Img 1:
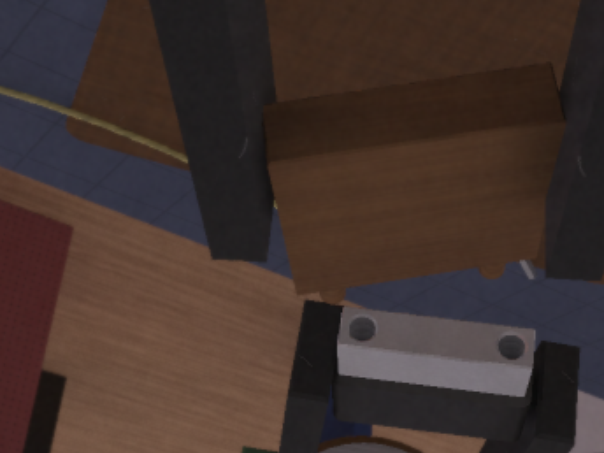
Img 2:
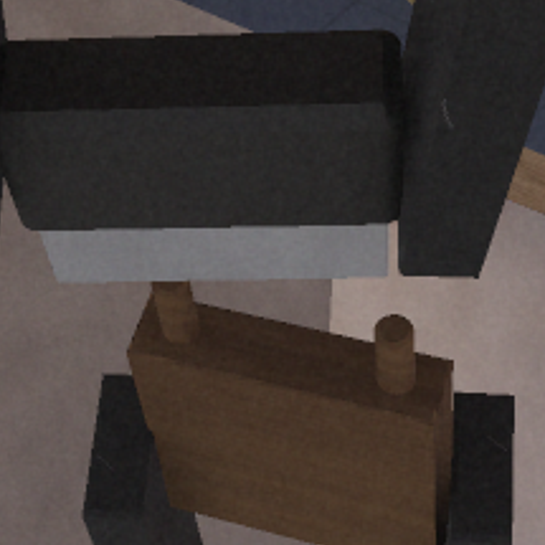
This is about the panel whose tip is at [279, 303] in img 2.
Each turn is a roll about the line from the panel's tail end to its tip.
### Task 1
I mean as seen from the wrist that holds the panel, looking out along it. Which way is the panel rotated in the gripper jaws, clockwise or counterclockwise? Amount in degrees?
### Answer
12° counterclockwise

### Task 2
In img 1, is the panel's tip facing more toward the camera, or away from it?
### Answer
Away
